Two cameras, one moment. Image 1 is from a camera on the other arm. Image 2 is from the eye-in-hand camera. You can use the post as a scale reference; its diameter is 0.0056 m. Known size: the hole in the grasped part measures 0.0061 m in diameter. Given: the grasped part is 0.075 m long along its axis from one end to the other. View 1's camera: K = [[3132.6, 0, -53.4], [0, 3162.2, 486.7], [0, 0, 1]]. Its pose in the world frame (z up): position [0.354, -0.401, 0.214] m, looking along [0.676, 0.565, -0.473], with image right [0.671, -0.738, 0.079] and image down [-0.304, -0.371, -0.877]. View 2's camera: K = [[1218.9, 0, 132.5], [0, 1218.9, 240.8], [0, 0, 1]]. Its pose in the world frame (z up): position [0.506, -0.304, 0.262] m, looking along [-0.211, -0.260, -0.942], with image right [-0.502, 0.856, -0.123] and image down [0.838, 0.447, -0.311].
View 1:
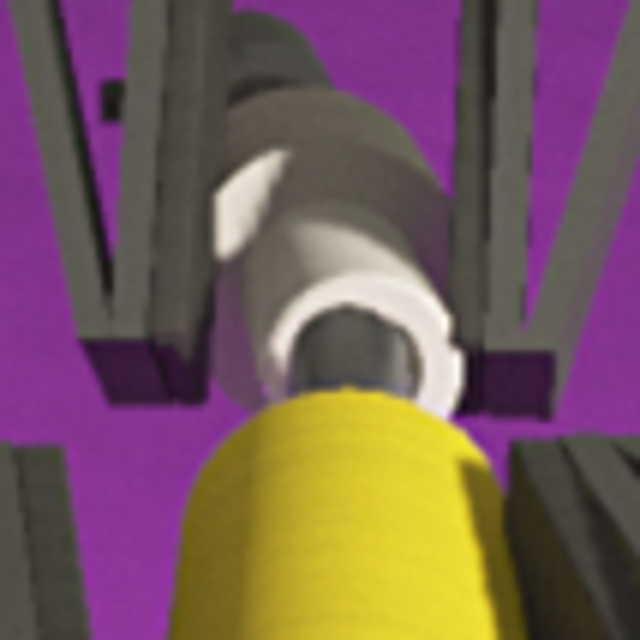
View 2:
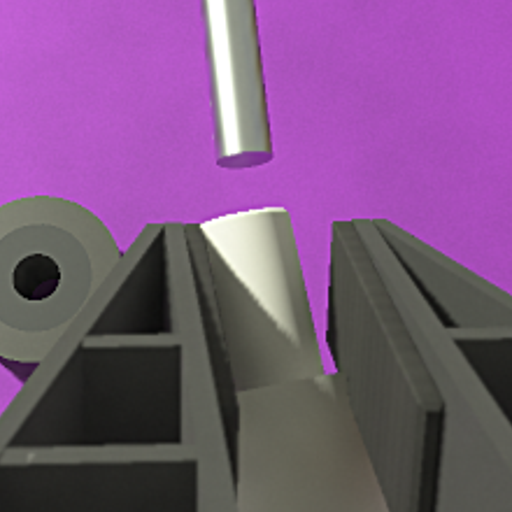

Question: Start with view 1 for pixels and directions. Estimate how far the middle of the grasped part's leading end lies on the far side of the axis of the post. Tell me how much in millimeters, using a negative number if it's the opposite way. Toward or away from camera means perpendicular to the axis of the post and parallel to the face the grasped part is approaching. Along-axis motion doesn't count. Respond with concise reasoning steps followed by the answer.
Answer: View 1: leading end at (362, 372), post at (347, 359)
View 2: leading end at (240, 220), post at (244, 159)
Let g be the gap along the axis, d the offset away from view 1's camera, and s the offset to the right in view 1
s ≈ 0.7 mm
In view 1 it looks -0.6 mm out along the axis: 0.34 g - 0.94 d + 0.01 s = -0.6
In view 2 it looks 5.8 mm out along the axis: 0.96 g + 0.28 d - 0.04 s = 5.8
Solving: g = 5.3 mm, d = 2.6 mm
So: 2.6
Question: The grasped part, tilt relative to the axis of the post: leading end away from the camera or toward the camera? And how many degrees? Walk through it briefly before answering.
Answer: Leading end at (362, 372)
50 mm back along its center line: (275, 160)
If it were straight, that would be at (362, 100)
The difference has a component of 57.5 px away from the camera
At about 15.32 px/mm, that's 57.5 / 15.32 = 3.8 mm
Its tail end leans asin(3.8 / 50) = 4° that way, so its leading end points toward the camera
So: 4 degrees toward
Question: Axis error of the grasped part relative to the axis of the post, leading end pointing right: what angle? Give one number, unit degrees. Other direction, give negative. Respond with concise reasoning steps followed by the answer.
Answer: Leading end at (362, 372)
50 mm back along its center line: (275, 160)
If it were straight, that would be at (362, 100)
The difference has a component of 86.3 px left
At about 15.77 px/mm, that's 86.3 / 15.77 = 5.5 mm
Its tail end leans asin(5.5 / 50) = 6° that way, so its leading end points right
So: 6
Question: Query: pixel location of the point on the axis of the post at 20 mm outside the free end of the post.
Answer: (348, 230)
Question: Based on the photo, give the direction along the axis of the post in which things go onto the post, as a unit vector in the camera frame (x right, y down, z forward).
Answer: [-0.12, 0.38, -0.92]
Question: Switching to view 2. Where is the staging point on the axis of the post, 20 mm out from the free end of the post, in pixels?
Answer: (268, 362)
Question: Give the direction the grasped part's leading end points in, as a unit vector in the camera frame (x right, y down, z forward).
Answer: [-0.19, -0.97, 0.15]
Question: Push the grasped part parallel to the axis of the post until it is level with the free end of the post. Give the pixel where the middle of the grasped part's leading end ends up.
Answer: (234, 168)
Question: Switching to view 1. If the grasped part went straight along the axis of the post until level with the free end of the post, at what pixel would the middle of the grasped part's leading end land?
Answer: (363, 411)
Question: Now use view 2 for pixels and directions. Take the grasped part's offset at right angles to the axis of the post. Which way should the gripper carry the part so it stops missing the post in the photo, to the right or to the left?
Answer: It should carry it to the right.
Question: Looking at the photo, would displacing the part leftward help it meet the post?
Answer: No
